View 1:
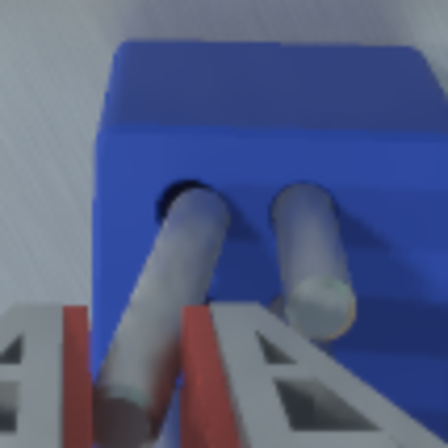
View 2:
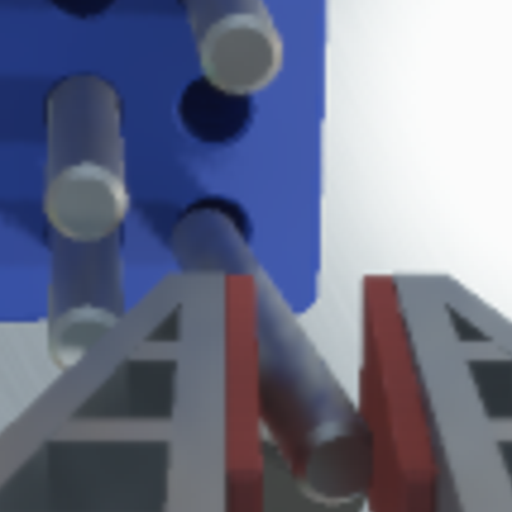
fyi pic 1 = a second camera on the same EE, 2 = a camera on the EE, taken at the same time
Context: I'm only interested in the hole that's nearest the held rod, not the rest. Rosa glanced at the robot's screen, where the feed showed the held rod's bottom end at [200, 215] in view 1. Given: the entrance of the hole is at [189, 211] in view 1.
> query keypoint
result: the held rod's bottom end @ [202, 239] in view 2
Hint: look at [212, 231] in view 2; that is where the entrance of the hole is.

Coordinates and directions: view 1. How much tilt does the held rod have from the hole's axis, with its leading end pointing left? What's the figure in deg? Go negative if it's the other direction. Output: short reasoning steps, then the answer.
Leading end at [200, 215]
50 mm back along its center line: [124, 414]
If it were straight, that would be at [200, 411]
The difference has a component of 76.3 px left
At about 12.18 px/mm, that's 76.3 / 12.18 = 6.3 mm
Its back end leans asin(6.3 / 50) = 7° that way, so its leading end points right
Answer: -7
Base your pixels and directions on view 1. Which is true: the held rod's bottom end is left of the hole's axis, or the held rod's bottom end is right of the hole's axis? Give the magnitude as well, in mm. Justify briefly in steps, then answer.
Leading end at [200, 215], hole at [189, 211]
Gap along the axis ≈ 1.7 mm
Pushed straight in, it lands at [200, 210]
Its miss has a component of 10.4 px right
Scale that way ≈ 8.99 px/mm
Offset = 10.4 / 8.99 = 1.2 mm
Answer: right, 1.2 mm
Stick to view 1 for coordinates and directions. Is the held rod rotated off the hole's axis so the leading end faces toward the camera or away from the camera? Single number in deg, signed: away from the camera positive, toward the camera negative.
-1
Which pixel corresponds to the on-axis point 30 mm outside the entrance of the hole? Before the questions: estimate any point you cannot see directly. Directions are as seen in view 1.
[187, 312]
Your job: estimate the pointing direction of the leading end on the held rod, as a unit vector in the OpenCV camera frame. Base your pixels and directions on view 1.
[0.20, -0.33, 0.92]
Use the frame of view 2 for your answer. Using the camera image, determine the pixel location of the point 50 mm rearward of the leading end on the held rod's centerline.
[333, 456]
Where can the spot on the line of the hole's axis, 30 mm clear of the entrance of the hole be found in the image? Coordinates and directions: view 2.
[238, 350]
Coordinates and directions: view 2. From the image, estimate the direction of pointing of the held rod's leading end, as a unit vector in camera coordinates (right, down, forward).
[-0.20, -0.29, 0.94]
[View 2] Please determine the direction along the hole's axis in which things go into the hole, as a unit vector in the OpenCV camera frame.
[-0.08, -0.30, 0.95]
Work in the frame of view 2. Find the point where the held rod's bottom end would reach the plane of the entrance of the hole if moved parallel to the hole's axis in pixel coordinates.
[201, 233]
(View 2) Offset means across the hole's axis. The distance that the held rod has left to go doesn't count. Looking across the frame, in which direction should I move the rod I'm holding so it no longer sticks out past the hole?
To the right.
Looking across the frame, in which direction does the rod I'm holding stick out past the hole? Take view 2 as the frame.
To the left.
